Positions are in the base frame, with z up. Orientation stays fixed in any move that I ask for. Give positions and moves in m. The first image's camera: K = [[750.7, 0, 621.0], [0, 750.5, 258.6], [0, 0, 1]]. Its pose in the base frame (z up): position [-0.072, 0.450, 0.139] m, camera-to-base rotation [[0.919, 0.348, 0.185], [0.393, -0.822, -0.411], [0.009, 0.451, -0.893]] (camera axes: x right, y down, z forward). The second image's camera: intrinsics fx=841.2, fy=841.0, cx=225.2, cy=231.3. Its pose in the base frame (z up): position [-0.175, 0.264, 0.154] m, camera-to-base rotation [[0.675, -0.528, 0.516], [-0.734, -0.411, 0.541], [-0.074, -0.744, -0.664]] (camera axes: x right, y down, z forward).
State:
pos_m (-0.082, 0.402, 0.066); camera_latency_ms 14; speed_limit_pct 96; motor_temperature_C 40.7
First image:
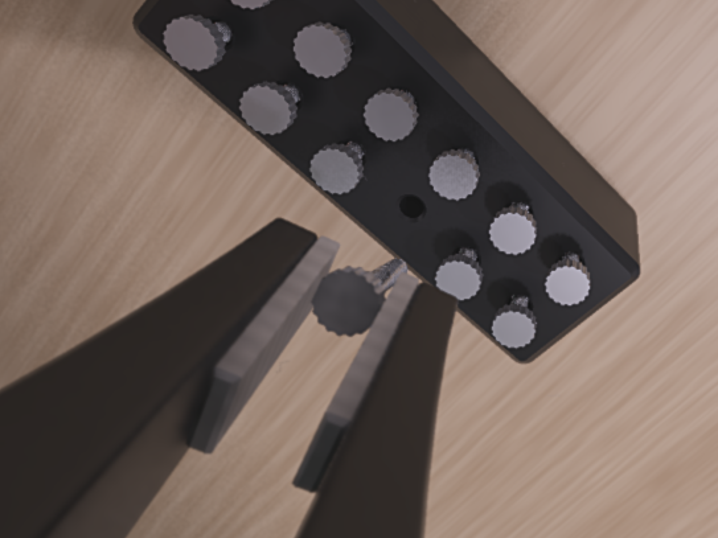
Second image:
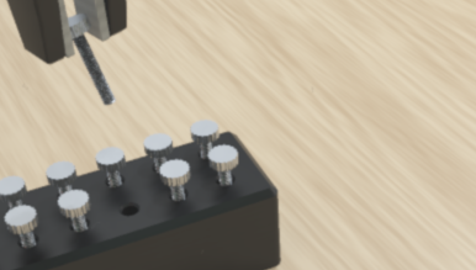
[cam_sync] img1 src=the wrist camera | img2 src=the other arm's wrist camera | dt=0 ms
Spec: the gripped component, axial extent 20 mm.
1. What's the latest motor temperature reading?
40.7 C

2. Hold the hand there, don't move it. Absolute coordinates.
(-0.082, 0.402, 0.066)
